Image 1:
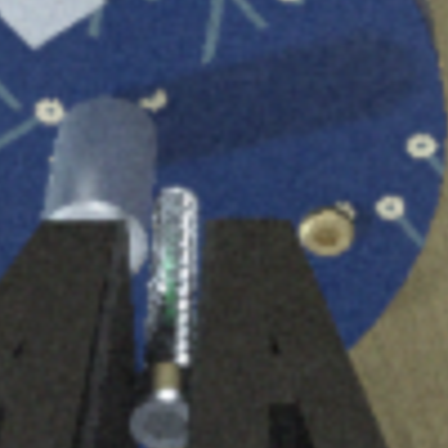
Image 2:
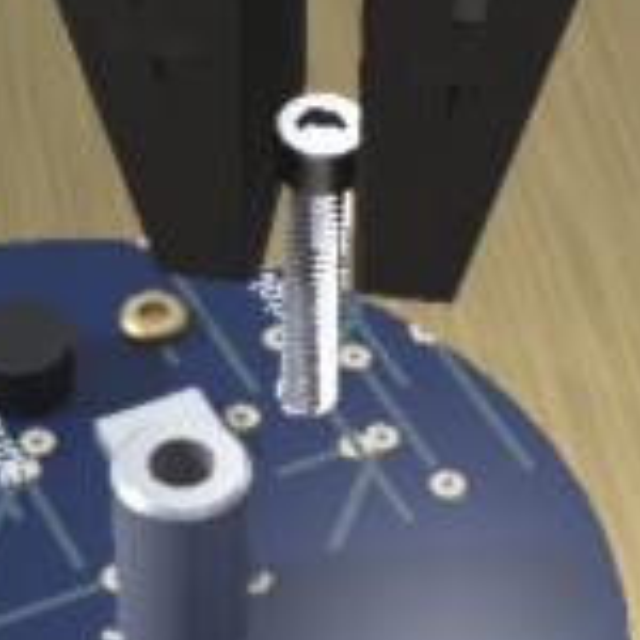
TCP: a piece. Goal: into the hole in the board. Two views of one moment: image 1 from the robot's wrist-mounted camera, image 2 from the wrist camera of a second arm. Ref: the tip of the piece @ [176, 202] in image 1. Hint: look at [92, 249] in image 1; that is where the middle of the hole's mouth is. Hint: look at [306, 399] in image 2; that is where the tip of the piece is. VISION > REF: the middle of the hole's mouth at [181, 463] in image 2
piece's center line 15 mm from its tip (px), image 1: [168, 370]
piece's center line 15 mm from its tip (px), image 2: [318, 189]
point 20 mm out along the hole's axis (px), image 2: [176, 165]
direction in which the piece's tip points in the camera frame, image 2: [-0.04, 0.61, 0.79]
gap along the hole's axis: 1 mm
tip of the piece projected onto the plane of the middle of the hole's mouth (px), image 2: [306, 413]
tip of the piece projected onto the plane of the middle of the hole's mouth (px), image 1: [177, 192]
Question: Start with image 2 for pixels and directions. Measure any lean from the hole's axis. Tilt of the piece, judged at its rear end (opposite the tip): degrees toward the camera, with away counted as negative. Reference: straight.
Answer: 2.5°
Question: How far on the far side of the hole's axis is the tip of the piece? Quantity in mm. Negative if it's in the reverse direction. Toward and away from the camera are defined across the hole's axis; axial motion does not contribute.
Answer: 4
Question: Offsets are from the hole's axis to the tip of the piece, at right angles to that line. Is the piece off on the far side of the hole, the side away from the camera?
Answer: Yes
